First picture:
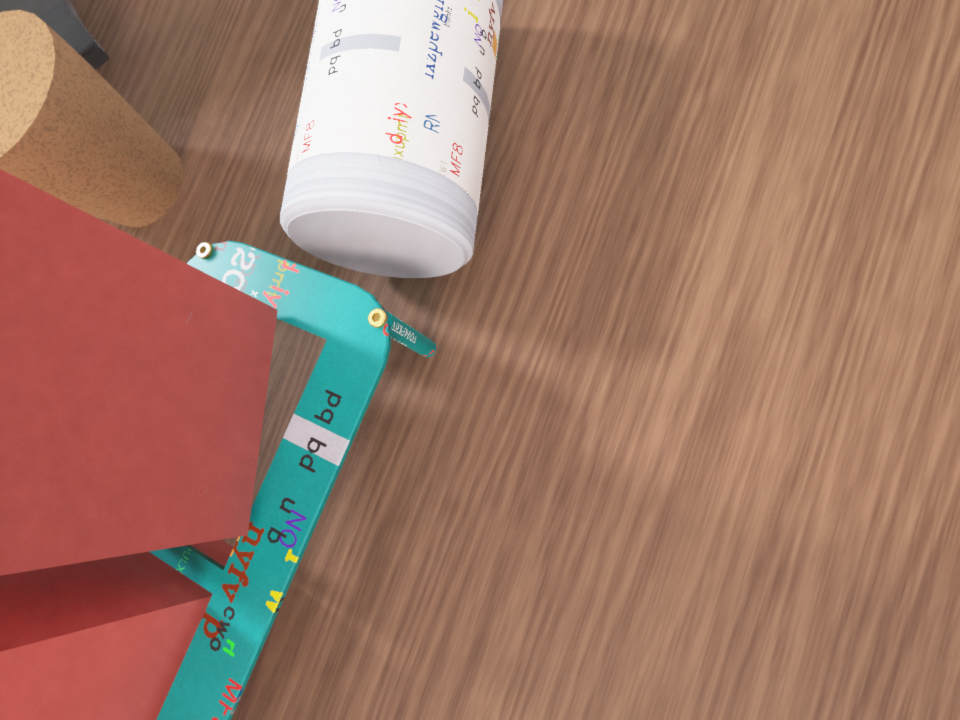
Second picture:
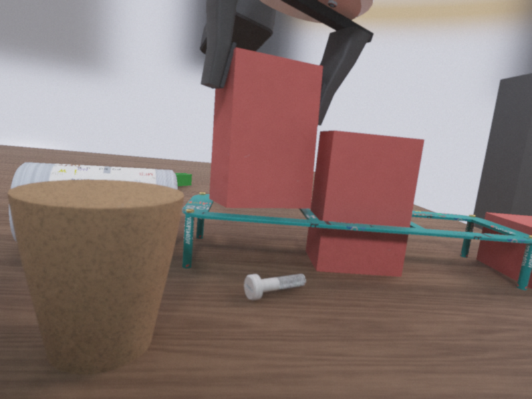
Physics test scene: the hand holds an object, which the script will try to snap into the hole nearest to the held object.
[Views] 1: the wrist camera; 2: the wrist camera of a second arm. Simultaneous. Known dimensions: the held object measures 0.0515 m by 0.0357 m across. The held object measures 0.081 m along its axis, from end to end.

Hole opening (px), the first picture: (211, 419)
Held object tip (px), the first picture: (195, 415)
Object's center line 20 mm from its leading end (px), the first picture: (127, 404)
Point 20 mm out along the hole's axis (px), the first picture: (142, 409)
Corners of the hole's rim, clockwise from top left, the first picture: (200, 286), (326, 339), (223, 570), (103, 493)
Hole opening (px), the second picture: (257, 208)
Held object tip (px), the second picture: (258, 203)
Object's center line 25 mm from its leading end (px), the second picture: (261, 161)
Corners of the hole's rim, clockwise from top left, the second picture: (214, 198), (298, 205), (309, 219), (207, 211)
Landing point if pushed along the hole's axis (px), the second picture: (258, 208)
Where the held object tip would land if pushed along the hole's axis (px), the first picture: (205, 416)

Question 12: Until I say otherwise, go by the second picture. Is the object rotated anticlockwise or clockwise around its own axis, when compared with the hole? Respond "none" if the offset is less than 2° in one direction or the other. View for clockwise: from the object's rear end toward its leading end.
Anticlockwise

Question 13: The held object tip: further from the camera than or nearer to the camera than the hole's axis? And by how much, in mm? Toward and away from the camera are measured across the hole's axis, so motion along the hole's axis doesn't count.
1.8 mm nearer

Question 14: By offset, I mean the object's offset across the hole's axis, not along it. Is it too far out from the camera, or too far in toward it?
Too far in toward the camera, 1.8 mm.

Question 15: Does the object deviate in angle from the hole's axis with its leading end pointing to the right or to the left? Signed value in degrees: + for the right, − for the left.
1

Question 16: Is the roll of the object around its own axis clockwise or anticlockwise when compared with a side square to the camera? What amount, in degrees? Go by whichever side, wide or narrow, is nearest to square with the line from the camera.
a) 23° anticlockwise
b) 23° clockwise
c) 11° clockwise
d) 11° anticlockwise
a

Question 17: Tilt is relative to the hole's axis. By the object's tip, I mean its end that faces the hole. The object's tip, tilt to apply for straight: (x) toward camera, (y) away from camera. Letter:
y
